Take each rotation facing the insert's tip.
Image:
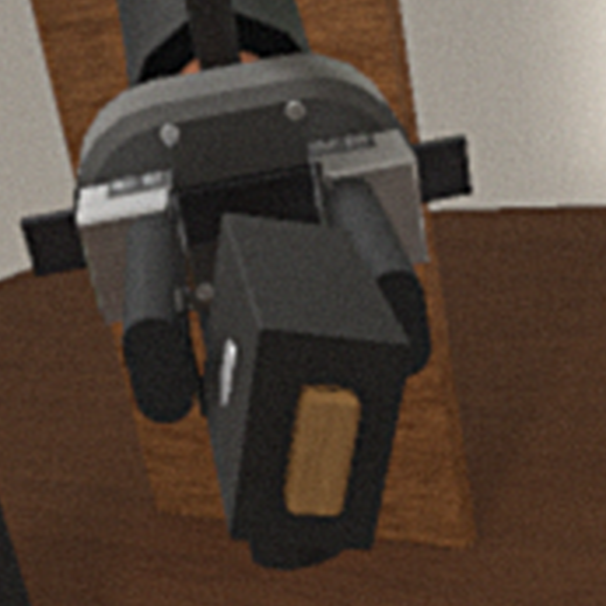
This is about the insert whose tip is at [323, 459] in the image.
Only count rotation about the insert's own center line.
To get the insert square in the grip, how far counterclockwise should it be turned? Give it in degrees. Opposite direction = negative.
18.9
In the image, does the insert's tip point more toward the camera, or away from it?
Toward
